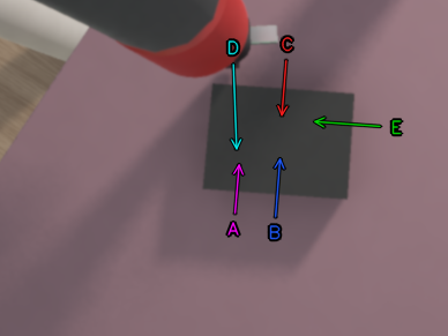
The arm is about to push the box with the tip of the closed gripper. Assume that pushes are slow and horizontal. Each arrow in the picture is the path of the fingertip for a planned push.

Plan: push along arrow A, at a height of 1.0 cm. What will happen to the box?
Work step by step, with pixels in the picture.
The push goes from (235, 213) to (239, 165).
In the picture, it goes mostly up.
The center of mass is at (280, 141).
The push's line passes left of the center of mass.
Pushing up, left of the center of mass, turns it clockwise.
Answer: It slides, and turns clockwise by about 15° (seen from above).
